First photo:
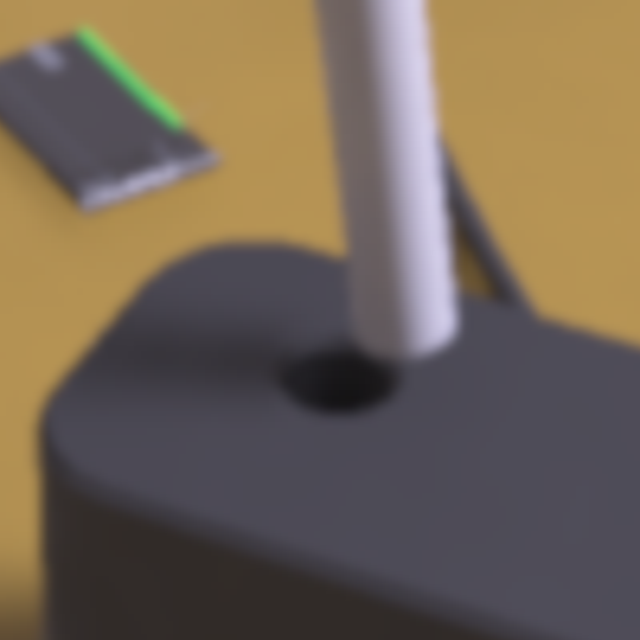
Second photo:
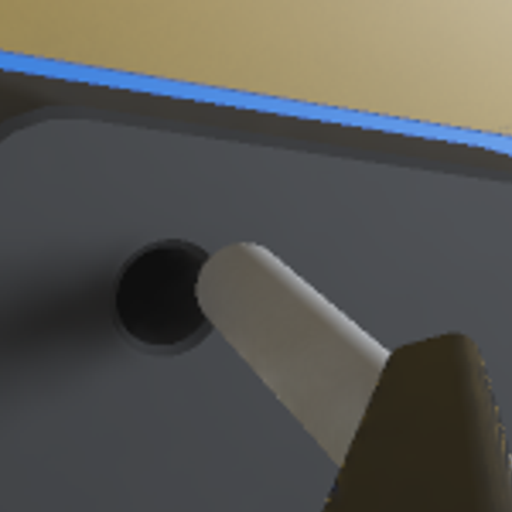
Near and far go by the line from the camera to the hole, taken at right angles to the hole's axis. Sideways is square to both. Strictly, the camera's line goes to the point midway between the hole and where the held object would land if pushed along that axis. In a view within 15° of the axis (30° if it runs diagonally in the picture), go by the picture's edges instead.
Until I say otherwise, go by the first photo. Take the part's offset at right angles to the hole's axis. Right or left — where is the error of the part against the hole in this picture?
Right

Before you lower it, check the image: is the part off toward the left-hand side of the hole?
No

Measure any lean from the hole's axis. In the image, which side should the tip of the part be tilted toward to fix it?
Left

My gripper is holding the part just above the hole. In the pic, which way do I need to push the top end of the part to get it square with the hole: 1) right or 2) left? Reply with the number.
1
